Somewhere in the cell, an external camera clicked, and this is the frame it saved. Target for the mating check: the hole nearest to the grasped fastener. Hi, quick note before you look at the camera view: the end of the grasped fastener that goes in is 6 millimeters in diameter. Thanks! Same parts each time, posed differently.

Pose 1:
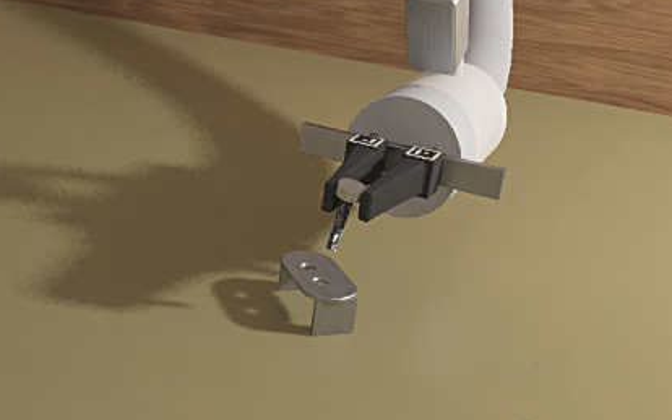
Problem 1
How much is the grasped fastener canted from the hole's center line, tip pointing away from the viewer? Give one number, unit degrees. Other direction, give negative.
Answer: 6.5
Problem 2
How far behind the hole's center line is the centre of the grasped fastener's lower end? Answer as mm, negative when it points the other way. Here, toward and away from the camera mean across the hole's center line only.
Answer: -2.7
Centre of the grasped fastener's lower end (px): (330, 247)
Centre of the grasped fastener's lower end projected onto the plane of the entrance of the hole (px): (325, 284)

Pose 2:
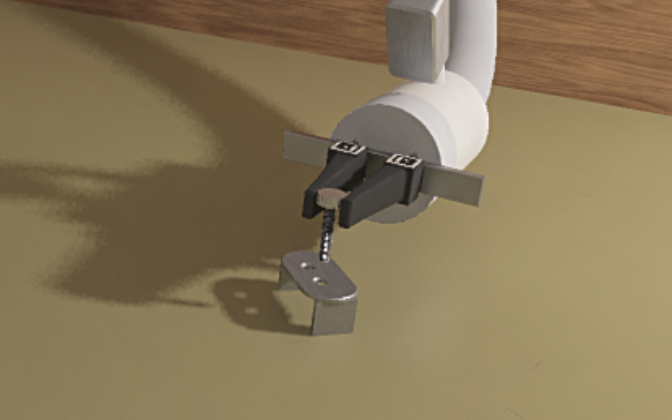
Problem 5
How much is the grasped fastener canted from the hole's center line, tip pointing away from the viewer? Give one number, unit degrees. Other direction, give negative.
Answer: 0.0
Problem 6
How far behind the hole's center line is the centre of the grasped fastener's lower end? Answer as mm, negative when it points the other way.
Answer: 0.0
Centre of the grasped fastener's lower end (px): (323, 259)
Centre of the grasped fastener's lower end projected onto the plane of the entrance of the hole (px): (320, 281)

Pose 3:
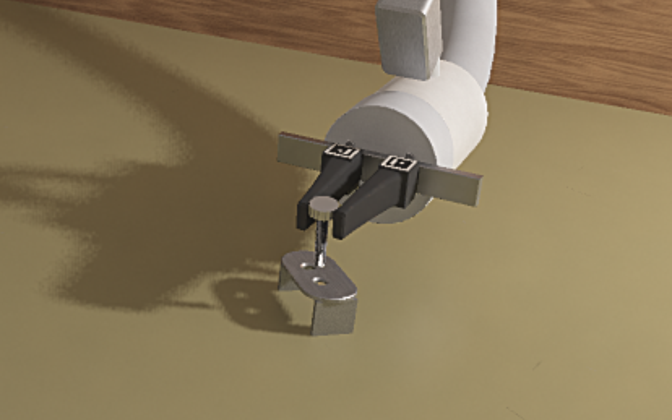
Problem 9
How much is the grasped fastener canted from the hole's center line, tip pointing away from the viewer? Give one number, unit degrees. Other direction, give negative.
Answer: 11.4
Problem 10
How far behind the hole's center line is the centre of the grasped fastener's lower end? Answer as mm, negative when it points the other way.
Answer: -0.4
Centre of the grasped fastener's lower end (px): (319, 264)
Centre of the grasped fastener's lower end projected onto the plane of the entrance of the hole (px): (317, 281)
